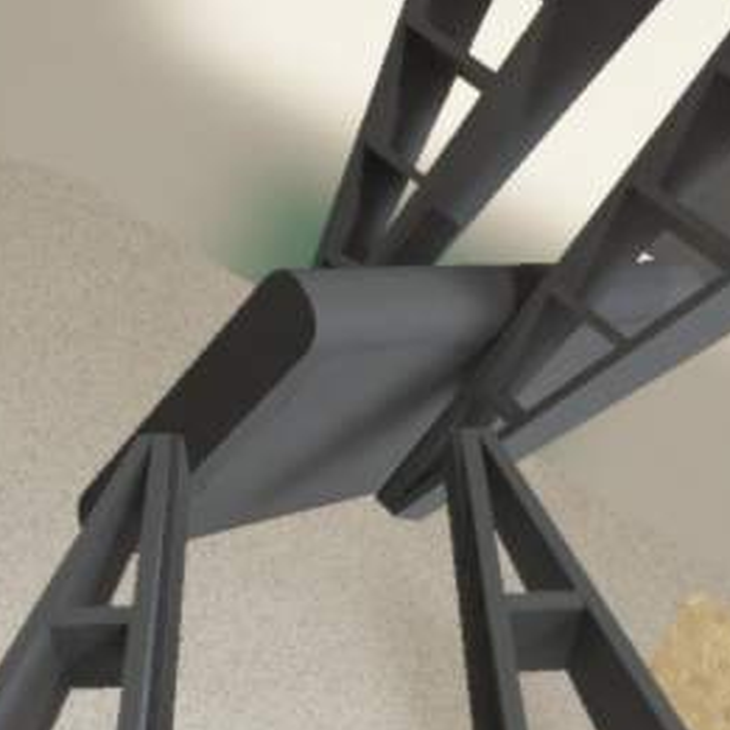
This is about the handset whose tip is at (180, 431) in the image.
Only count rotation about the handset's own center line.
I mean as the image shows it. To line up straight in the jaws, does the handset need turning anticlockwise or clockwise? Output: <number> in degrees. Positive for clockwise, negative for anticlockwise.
-19
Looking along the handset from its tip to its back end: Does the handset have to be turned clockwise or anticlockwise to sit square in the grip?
anticlockwise
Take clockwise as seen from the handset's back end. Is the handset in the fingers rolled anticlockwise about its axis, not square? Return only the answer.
yes
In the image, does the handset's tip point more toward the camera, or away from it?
toward
